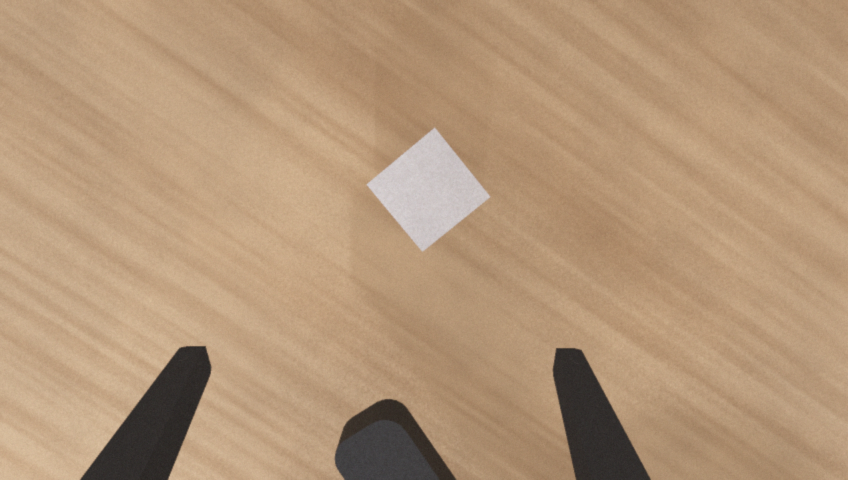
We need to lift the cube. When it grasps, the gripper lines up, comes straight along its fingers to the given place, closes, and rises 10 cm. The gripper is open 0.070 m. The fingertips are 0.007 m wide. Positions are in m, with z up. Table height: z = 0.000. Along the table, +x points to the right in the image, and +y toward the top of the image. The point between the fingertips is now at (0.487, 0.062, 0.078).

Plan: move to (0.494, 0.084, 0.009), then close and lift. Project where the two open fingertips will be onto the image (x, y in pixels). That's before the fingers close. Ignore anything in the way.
(309, 213) and (532, 214)

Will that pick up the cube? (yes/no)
no

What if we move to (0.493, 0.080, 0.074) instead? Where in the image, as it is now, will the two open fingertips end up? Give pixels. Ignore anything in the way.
(241, 268) and (581, 270)

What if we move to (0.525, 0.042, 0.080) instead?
(397, 455) and (742, 457)

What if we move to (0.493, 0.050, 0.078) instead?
(240, 414) and (580, 416)

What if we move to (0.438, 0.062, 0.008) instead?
(138, 281) and (355, 282)

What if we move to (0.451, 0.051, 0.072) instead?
(54, 395) and (376, 397)

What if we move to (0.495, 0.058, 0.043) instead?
(290, 329) and (556, 330)

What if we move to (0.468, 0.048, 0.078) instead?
(120, 421) and (458, 424)
